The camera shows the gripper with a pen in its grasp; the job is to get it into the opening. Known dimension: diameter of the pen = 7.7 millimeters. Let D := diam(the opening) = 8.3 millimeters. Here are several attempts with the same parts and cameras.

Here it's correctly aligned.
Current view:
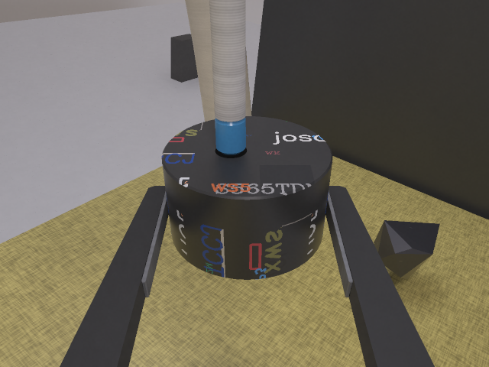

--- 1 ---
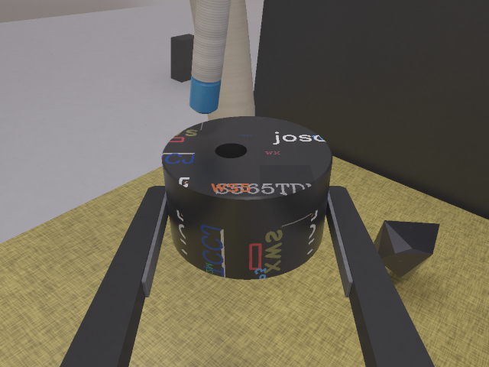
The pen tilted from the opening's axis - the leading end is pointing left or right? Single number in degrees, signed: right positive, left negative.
-8.2

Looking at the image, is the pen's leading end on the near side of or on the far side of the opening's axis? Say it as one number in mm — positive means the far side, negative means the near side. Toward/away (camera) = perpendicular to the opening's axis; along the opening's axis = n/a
10.0

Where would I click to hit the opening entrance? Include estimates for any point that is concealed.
(231, 150)

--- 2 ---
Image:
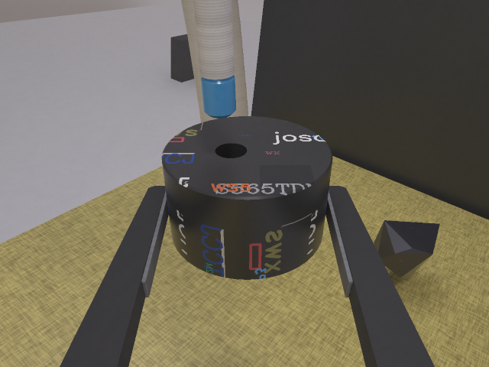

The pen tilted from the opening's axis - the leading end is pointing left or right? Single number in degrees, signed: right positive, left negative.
1.7

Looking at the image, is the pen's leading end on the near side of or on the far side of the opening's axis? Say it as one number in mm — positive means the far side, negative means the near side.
-3.2

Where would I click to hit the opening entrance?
(231, 150)

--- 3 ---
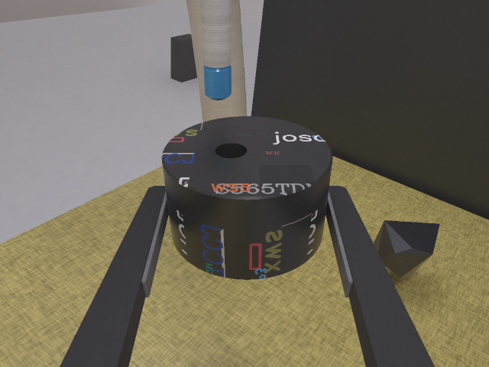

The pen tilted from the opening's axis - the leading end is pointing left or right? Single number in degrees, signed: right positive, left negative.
-1.0

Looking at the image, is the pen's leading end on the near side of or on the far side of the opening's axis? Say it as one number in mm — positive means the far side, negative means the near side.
18.7

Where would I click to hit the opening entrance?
(231, 150)

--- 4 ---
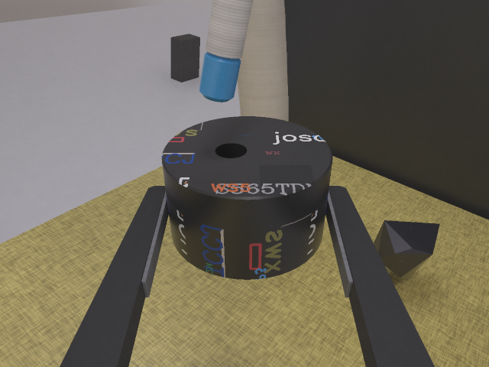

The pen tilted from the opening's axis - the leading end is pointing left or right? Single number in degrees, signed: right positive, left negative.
-12.1

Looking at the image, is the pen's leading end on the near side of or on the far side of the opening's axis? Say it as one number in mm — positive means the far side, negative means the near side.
-8.6

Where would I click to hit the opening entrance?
(231, 150)

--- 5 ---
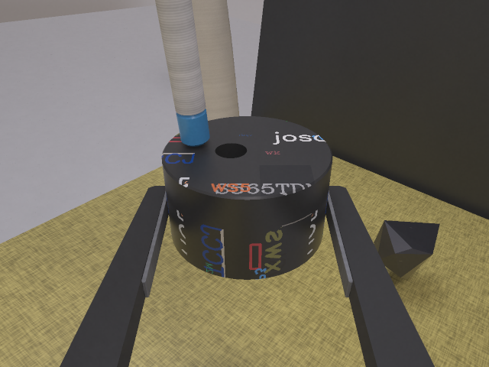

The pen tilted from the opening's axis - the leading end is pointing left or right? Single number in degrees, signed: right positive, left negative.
3.8

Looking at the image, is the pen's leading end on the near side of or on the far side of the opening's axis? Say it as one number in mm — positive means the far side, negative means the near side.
4.6

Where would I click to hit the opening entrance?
(231, 150)

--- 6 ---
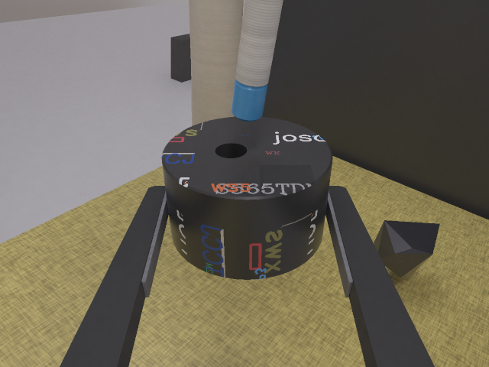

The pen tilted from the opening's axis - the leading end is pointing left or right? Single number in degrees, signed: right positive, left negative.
-7.7

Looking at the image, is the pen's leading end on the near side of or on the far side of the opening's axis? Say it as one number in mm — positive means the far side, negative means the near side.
-0.8

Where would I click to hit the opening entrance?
(231, 150)
